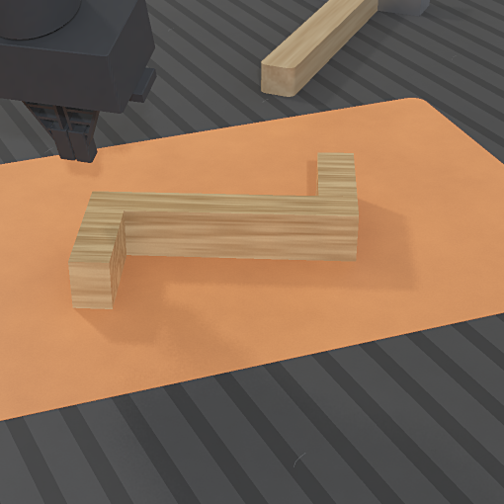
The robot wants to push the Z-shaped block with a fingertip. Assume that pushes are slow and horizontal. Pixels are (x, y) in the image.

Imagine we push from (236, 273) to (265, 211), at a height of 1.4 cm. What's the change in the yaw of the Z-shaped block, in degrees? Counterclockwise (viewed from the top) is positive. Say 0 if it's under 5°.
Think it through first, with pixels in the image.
In the image, it goes mostly up.
The center of mass is at (221, 225).
The push's line passes right of the center of mass.
Pushing up, right of the center of mass, turns it counterclockwise.
Answer: 15
